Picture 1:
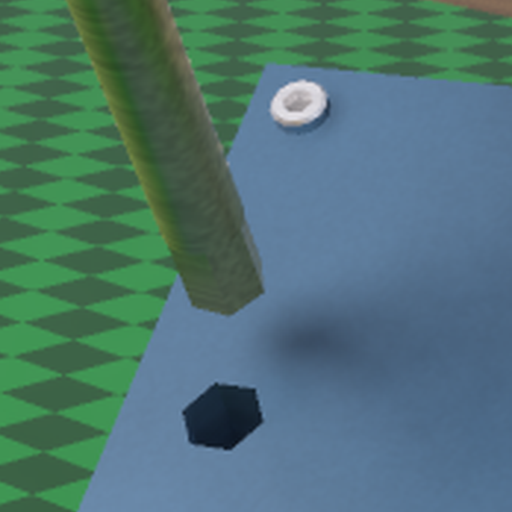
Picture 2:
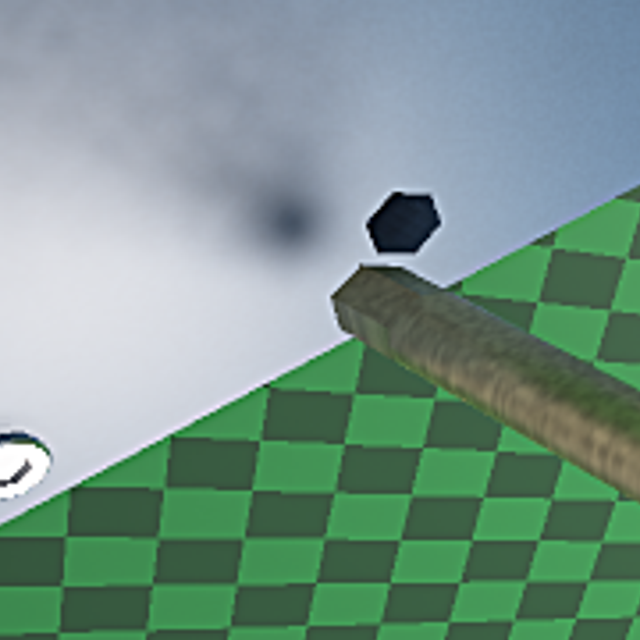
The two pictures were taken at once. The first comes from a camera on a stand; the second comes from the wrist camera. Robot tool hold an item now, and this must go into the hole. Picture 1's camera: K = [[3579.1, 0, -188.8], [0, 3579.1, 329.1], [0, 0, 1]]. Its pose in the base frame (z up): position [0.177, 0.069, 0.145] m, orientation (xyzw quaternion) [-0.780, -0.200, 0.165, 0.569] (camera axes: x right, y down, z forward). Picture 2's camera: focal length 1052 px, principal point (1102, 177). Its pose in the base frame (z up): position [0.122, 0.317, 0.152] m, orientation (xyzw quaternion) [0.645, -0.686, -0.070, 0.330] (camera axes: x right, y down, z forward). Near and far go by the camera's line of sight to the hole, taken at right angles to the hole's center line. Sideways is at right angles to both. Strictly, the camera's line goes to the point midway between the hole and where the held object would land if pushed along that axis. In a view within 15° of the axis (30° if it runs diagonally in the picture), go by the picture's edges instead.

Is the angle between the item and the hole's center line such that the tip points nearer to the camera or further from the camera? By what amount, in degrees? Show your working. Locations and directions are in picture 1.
Tip at (227, 285)
30 mm back along its center line: (146, 77)
If it were straight, that would be at (140, 67)
The difference has a component of 11.8 px nearer to the camera
At about 8.66 px/mm, that's 11.8 / 8.66 = 1.4 mm
Its back end leans asin(1.4 / 30) = 3° that way, so its tip points further from the camera
So: 3 degrees further
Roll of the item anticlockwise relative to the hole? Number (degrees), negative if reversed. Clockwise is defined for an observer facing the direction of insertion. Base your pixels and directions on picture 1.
-6
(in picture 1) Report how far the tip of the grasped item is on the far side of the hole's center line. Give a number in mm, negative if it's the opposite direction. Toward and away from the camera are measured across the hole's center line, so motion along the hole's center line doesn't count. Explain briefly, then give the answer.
Picture 1: tip at (227, 285), hole at (222, 416)
Picture 2: tip at (368, 295), hole at (404, 223)
Let g be the gap along the axis, d the offset away from picture 1's camera, and s the offset to the right in picture 1
s ≈ 4.8 mm
In picture 1 it looks 10.6 mm out along the axis: 0.62 g + 0.78 d - 0.01 s = 10.6
In picture 2 it looks 7.4 mm across the axis (down is positive): 0.99 d + 0.1 s = 7.4
Solving: g = 8.4 mm, d = 7.0 mm
So: 7.0
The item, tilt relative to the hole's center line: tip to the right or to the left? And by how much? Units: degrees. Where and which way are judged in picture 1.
0 degrees
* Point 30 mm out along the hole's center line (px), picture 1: (135, 209)
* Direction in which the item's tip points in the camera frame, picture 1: [0.31, 0.56, 0.76]
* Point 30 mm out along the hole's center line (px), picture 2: (587, 330)
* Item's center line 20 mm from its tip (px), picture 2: (499, 367)
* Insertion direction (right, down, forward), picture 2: [-0.85, -0.32, 0.42]
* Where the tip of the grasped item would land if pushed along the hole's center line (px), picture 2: (321, 265)
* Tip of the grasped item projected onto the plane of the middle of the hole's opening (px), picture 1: (250, 341)
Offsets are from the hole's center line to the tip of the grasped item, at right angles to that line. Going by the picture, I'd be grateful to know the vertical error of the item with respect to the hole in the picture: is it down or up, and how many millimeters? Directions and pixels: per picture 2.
Down, 7.5 mm
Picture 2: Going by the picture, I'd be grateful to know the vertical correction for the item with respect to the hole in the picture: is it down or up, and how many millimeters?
Up, 7.5 mm
